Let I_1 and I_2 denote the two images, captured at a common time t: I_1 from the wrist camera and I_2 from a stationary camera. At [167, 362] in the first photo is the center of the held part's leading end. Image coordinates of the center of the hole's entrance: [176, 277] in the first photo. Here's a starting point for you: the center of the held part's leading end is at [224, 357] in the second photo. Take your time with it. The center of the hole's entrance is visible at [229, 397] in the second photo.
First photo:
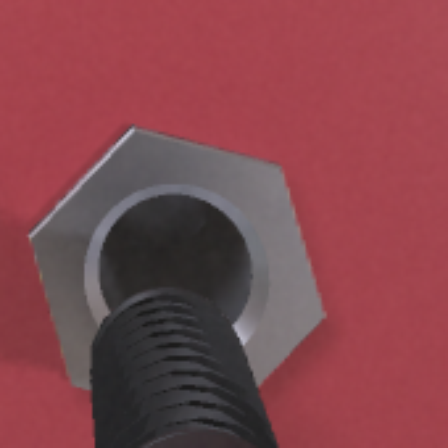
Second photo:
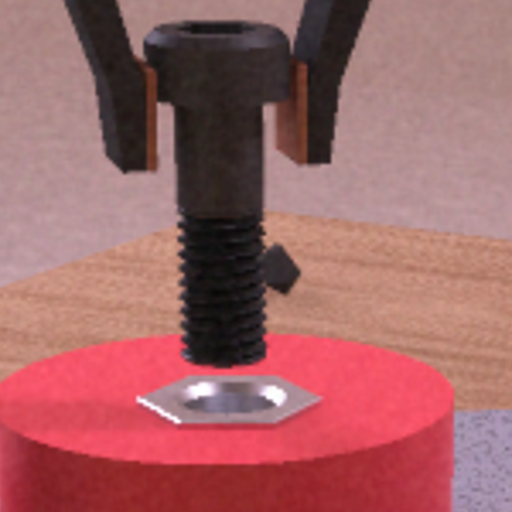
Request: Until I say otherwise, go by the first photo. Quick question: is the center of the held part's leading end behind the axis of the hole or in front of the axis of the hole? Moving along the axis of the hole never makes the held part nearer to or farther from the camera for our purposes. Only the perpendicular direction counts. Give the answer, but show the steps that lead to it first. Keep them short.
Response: The first photo: tip at [167, 362], hole at [176, 277]
The second photo: tip at [224, 357], hole at [229, 397]
Let g be the gap along the axis, d the offset away from the first photo's camera, and s the offset to the right in the first photo
s ≈ -3.5 mm
In the first photo it looks 9.3 mm out along the axis: 0.37 g + 0.93 d + 0.03 s = 9.3
In the second photo it looks 9.0 mm out along the axis: 0.96 g - 0.26 d + 0.11 s = 9.0
Solving: g = 11.3 mm, d = 5.6 mm
So: behind
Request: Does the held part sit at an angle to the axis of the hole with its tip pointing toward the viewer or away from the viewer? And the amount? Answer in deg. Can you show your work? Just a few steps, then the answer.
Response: Tip at [167, 362]
10 mm back along its center line: [175, 403]
If it were straight, that would be at [175, 403]
The difference has a component of 0.1 px away from the viewer
At about 8.79 px/mm, that's 0.1 / 8.79 = 0.0 mm
Its tail end leans asin(0.0 / 10) = 0° that way
So: 0°
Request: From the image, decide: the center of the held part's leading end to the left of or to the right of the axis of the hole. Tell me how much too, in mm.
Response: 3.5 mm left
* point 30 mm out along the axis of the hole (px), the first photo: [202, 386]
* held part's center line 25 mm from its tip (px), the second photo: [221, 246]
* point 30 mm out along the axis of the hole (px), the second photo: [226, 268]
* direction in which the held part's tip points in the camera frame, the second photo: [-0.01, 0.91, 0.41]
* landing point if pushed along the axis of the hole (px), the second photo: [225, 405]
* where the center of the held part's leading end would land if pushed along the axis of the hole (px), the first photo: [160, 323]
